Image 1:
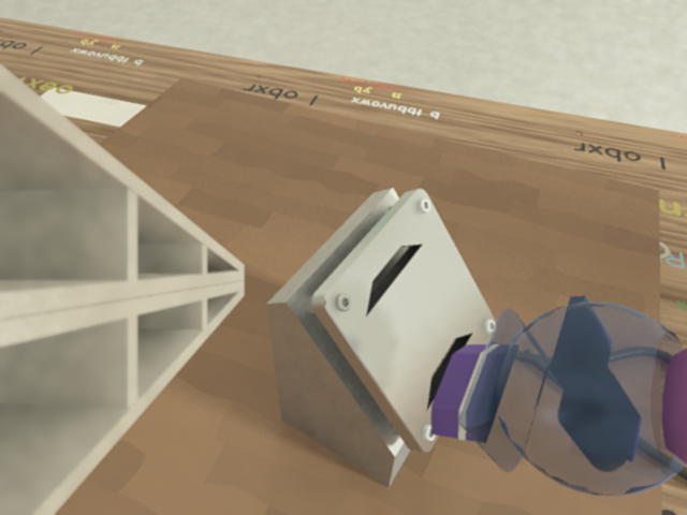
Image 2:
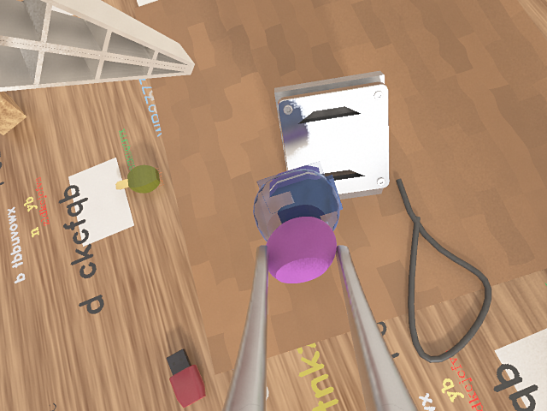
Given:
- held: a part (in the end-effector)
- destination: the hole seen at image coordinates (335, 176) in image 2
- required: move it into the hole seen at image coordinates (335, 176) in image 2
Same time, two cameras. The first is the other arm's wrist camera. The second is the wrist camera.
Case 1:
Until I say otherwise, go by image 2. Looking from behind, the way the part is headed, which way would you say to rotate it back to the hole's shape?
Clockwise.

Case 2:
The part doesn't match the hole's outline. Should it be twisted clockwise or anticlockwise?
clockwise

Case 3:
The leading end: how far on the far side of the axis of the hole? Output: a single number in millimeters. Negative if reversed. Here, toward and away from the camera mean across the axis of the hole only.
-19

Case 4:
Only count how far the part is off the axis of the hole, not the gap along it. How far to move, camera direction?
19 mm away from the camera.

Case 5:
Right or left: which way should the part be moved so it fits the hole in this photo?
right

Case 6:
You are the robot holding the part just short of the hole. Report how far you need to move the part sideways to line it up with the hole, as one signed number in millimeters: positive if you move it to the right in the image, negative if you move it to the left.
+23 mm
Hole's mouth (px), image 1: (447, 363)
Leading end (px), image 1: (445, 383)
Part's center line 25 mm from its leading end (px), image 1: (533, 389)
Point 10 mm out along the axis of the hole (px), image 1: (472, 364)
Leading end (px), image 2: (292, 172)
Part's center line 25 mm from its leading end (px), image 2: (294, 195)
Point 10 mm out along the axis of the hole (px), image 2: (337, 183)
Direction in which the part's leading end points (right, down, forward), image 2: [0.00, -0.52, 0.85]
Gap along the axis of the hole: 22 mm
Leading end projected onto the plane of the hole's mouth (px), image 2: (291, 155)
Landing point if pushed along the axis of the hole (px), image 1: (385, 378)
